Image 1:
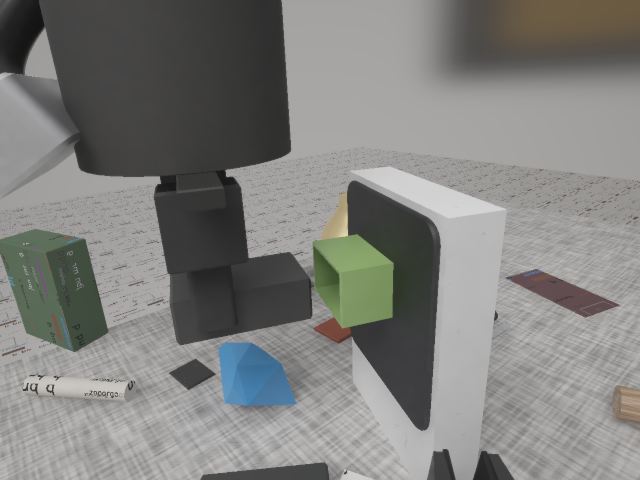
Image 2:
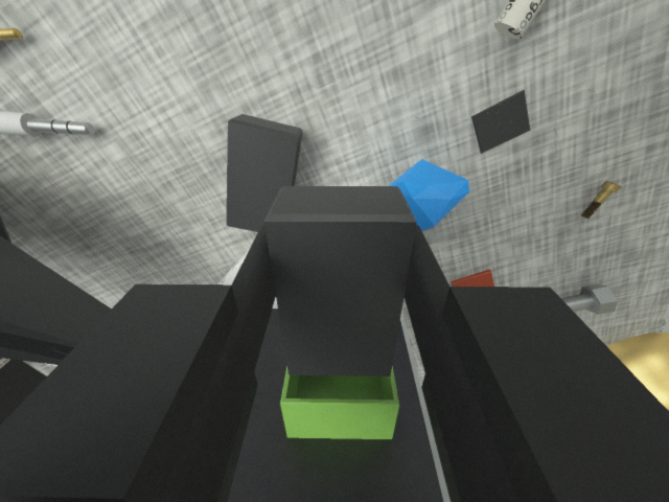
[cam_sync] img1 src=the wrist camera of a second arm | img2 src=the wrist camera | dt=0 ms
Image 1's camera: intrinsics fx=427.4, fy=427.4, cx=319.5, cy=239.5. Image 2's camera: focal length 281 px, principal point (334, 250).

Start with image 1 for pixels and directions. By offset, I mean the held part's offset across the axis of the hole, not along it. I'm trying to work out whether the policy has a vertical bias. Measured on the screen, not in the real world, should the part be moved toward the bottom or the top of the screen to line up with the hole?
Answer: Bottom
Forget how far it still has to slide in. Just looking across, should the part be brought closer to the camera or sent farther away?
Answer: farther away
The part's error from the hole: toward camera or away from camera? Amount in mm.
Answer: Toward camera, 0.9 mm.
